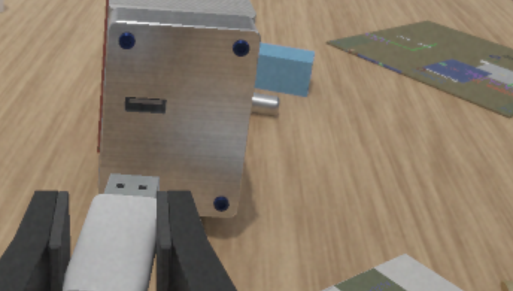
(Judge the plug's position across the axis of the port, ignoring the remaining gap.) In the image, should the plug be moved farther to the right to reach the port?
Yes
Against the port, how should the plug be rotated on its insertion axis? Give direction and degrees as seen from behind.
Clockwise 4°
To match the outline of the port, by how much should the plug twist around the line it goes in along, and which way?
Clockwise, 4°.
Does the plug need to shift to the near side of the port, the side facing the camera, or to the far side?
near
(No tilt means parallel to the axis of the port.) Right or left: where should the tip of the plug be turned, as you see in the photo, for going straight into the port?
left
